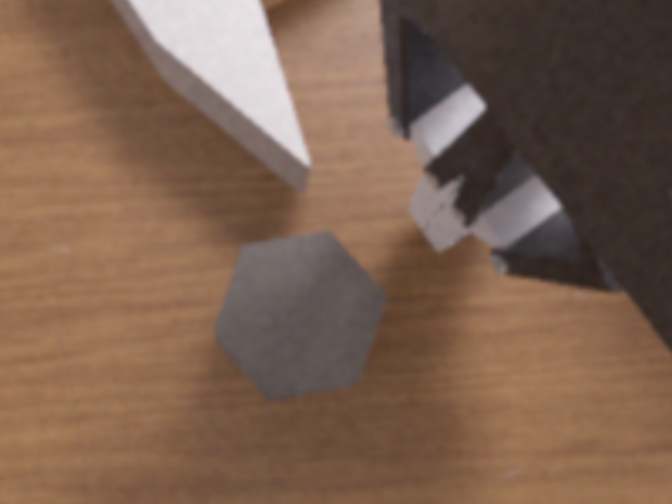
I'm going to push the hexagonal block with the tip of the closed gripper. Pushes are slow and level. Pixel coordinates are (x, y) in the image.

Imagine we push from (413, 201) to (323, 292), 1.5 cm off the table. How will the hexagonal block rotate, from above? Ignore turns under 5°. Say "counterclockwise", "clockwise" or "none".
none
